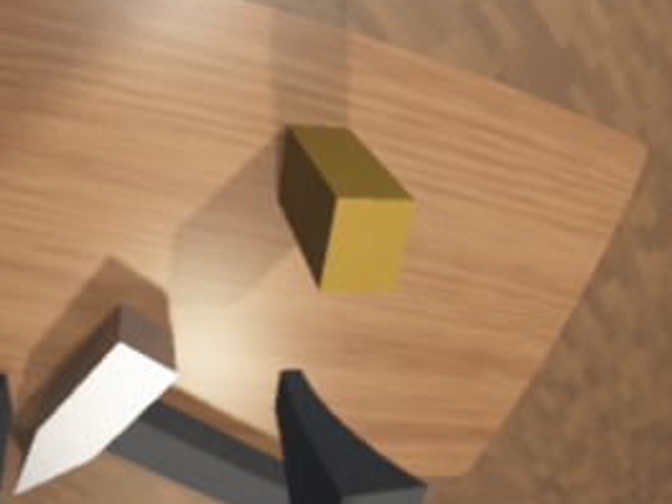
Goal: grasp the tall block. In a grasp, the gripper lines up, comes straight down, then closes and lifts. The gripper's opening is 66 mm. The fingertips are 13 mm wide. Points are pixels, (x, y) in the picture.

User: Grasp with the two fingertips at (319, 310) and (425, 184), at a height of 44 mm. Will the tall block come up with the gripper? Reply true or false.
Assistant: false
